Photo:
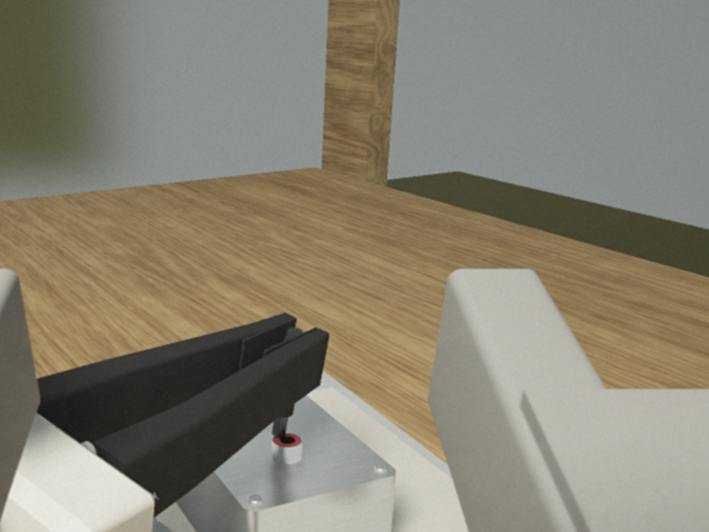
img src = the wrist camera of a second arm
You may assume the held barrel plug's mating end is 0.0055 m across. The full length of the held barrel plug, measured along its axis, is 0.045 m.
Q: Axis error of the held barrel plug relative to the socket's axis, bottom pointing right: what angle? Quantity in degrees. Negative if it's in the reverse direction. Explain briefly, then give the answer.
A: Bottom at [278, 435]
30 mm back along its center line: [289, 367]
If it were straight, that would be at [280, 364]
The difference has a component of 9.5 px right
At about 2.73 px/mm, that's 9.5 / 2.73 = 3.5 mm
Its rear end leans asin(3.5 / 30) = 7° that way, so its bottom points left
Answer: -7

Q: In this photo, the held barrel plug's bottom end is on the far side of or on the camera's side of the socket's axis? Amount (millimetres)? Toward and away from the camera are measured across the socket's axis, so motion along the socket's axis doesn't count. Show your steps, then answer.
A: Bottom at [278, 435], socket at [287, 440]
Gap along the axis ≈ 0.4 mm
Pushed straight in, it lands at [278, 436]
Its miss has a component of 3.3 px away from the camera
Scale that way ≈ 1.28 px/mm
Offset = 3.3 / 1.28 = 2.6 mm
Answer: Far side, 2.6 mm

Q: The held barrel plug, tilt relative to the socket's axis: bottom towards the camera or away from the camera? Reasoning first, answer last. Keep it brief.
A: If it were straight, the held barrel plug would be seen about 61° from end-on
It's seen about 56° from end-on
Its rear end leans 61 - 56 = 5° towards the camera, so its bottom points away from the camera
Answer: Away
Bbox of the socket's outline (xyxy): [279, 436, 295, 444]
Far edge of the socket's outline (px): [287, 436]
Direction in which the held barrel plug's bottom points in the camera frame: [-0.11, 0.87, 0.47]
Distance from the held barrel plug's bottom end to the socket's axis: 4.4 mm
